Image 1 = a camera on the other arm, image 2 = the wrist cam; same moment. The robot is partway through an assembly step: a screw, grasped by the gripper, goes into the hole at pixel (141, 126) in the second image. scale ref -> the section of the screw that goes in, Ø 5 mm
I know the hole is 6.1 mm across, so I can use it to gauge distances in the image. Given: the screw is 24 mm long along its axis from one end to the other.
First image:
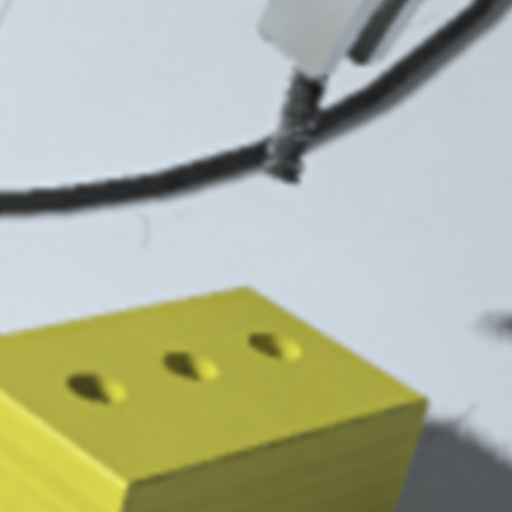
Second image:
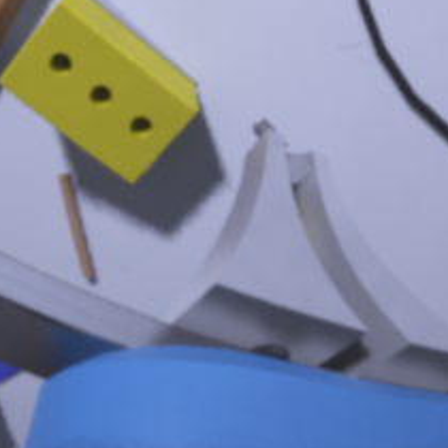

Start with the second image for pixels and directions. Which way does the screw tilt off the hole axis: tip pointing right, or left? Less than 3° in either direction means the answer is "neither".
left

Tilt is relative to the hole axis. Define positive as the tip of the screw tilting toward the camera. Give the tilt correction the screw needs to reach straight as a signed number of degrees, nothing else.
-2.5

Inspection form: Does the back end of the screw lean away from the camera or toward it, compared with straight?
The back end leans 2.5° away from the camera.

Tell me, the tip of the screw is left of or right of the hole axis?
right

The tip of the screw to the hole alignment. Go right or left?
left
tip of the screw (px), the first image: x=280, y=179
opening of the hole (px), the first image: x=274, y=346
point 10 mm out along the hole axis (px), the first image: x=297, y=264
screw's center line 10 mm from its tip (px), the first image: x=303, y=99
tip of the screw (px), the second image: x=261, y=126
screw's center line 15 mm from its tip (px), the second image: x=280, y=152
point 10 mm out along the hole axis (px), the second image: x=139, y=142
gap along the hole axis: 7.9 mm
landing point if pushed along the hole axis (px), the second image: x=256, y=115
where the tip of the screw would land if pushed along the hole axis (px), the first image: x=265, y=237

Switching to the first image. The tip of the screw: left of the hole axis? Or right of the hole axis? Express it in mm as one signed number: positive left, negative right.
4.4

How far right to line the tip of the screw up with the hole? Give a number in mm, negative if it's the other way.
4.4
